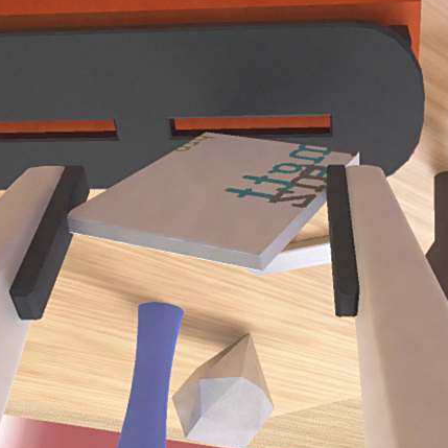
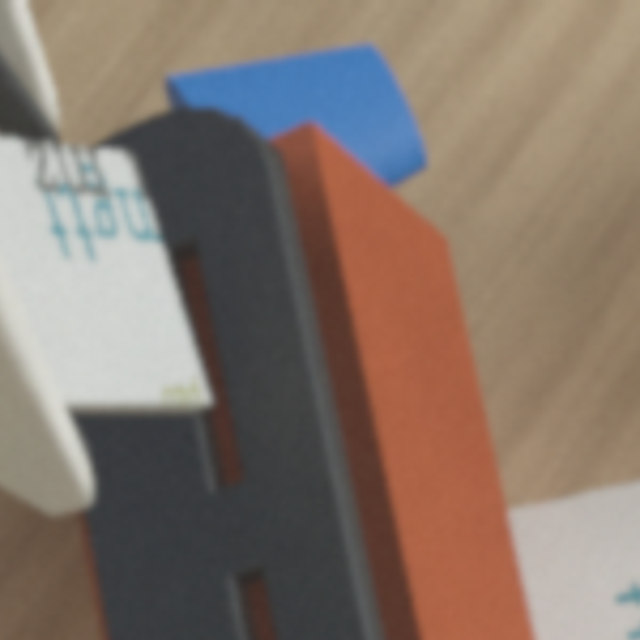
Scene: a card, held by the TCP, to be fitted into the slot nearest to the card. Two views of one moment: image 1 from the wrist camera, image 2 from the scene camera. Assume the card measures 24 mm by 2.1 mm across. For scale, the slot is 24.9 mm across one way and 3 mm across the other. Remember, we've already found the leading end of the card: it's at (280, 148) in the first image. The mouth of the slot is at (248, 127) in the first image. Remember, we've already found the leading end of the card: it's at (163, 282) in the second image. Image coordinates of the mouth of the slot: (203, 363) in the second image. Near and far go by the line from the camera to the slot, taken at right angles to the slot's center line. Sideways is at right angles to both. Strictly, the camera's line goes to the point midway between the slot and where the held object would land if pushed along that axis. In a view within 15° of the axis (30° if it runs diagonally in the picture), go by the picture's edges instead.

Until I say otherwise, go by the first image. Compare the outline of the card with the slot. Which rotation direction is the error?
Clockwise
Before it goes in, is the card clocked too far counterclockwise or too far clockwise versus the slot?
clockwise
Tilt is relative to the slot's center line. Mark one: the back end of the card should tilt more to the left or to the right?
right
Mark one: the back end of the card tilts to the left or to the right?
left
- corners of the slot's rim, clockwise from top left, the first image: (168, 119), (329, 116), (330, 134), (171, 137)
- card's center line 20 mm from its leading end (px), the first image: (212, 199)
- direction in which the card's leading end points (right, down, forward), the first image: [0.37, -0.42, 0.83]
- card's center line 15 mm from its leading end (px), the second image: (83, 278)
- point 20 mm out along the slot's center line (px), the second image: (98, 288)
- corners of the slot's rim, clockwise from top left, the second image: (165, 250), (192, 238), (241, 478), (213, 489)
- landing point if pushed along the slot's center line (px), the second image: (198, 307)
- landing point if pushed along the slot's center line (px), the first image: (284, 130)
